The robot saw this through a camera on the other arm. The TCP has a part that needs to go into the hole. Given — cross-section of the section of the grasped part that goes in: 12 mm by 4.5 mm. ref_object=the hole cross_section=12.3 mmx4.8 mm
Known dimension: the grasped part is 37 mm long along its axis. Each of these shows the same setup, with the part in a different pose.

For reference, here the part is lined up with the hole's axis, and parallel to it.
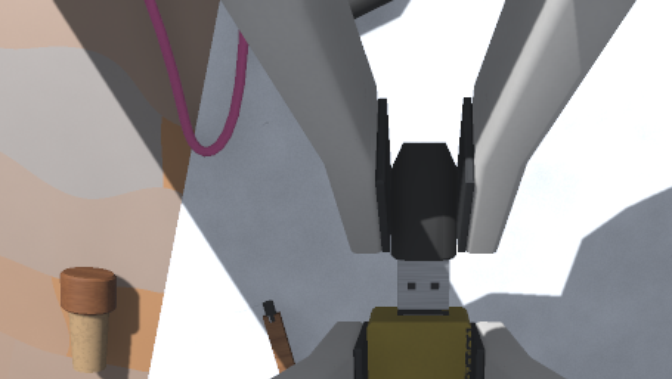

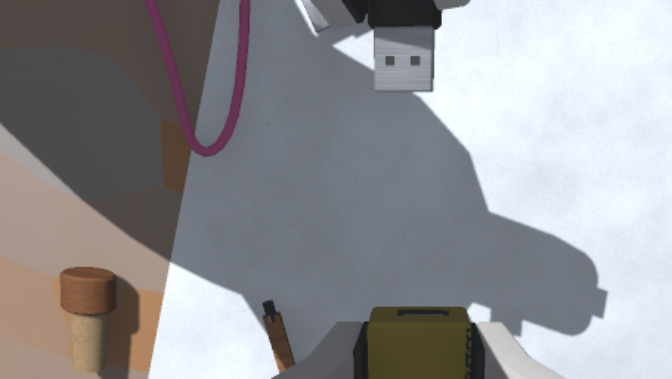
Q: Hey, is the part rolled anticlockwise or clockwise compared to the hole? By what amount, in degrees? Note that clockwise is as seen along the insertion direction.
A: clockwise, 8 deg
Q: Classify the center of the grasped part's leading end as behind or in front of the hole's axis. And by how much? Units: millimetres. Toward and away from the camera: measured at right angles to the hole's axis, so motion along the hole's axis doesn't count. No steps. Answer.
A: 0 mm
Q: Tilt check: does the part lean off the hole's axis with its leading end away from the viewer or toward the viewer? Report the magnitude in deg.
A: 0 deg
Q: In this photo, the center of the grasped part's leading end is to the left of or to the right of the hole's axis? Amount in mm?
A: left, 4 mm

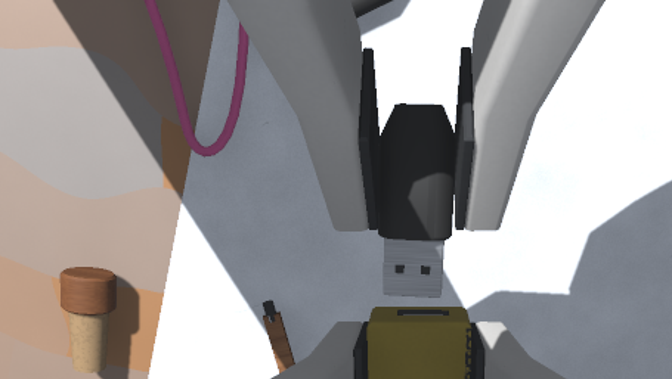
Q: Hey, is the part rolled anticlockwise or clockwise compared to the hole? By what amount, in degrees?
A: clockwise, 5 deg
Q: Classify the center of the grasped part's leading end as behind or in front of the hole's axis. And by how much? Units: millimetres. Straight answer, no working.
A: in front, 15 mm
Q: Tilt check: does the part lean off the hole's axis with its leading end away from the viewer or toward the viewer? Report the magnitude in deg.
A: toward, 1 deg
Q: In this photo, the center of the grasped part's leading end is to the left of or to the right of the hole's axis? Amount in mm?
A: left, 2 mm
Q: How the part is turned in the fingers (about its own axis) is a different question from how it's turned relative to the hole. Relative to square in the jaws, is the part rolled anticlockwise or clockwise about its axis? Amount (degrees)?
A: clockwise, 5 deg

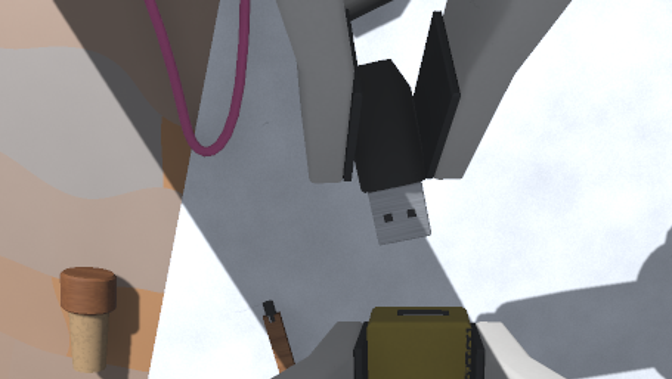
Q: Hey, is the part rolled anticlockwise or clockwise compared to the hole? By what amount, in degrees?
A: clockwise, 1 deg
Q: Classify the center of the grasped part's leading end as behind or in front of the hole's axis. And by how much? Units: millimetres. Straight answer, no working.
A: 0 mm
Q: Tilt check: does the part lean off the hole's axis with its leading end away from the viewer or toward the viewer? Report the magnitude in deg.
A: 0 deg
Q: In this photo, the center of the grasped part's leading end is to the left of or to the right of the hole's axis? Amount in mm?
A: left, 4 mm
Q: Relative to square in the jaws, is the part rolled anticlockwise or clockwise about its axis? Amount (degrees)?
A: clockwise, 16 deg

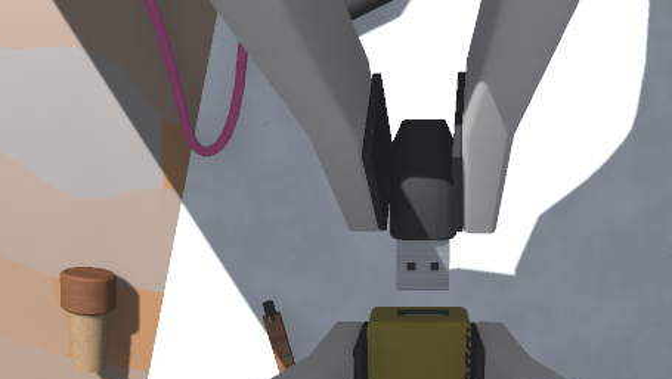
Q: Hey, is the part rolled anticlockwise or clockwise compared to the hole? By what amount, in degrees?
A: 0 deg
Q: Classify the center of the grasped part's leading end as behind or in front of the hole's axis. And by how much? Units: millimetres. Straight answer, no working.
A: 0 mm
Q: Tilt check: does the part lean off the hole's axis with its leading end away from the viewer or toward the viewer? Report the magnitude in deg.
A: 0 deg
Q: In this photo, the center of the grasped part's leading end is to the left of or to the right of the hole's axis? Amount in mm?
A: 0 mm
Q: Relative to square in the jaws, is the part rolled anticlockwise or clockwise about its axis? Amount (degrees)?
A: anticlockwise, 6 deg

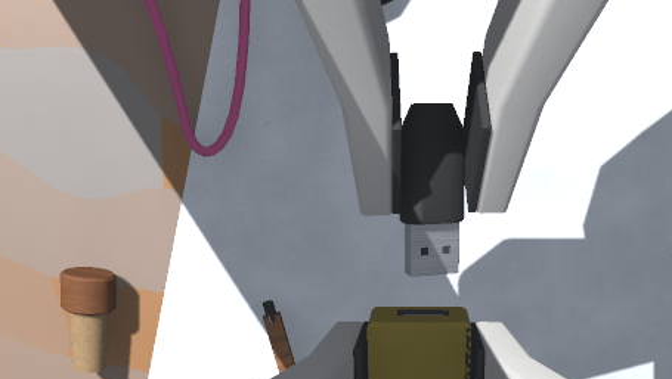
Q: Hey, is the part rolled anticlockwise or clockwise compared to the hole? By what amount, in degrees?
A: anticlockwise, 20 deg
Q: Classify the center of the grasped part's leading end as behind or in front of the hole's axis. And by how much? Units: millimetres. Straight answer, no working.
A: behind, 2 mm
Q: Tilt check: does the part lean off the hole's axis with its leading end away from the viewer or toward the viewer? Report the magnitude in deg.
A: toward, 1 deg
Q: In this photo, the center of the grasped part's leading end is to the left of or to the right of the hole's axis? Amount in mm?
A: right, 2 mm
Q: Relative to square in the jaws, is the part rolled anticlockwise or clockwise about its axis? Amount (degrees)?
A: anticlockwise, 16 deg

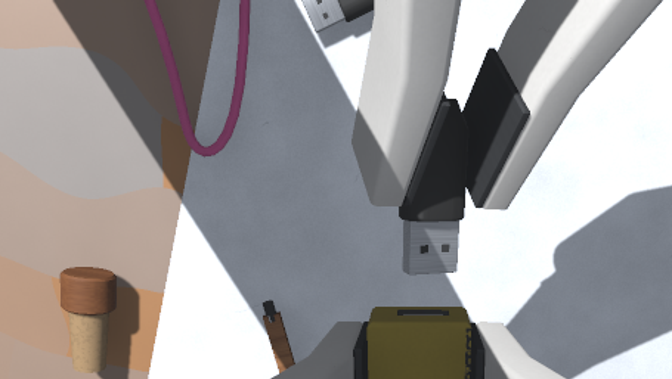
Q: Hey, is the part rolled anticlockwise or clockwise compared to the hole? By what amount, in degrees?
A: anticlockwise, 24 deg
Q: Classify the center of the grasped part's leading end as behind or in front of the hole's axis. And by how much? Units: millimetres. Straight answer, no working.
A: in front, 1 mm
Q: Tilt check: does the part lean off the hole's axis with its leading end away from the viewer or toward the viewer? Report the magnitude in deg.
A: toward, 1 deg
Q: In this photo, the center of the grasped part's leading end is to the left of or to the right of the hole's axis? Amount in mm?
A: right, 1 mm
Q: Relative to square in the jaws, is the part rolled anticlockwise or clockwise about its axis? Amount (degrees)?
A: 0 deg

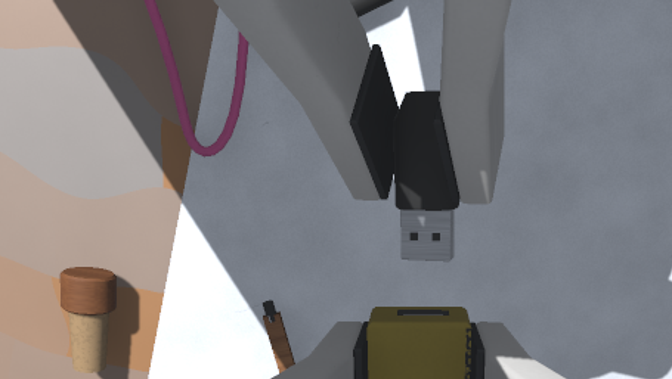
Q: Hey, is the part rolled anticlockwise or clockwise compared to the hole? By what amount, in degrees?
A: clockwise, 16 deg
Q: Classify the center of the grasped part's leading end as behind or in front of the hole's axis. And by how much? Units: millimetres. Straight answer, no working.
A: behind, 6 mm
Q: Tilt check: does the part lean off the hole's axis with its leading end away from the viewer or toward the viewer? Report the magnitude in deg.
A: 0 deg
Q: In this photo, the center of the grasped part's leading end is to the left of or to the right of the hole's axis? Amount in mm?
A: right, 1 mm
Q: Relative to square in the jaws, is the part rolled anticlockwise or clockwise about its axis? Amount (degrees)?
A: 0 deg
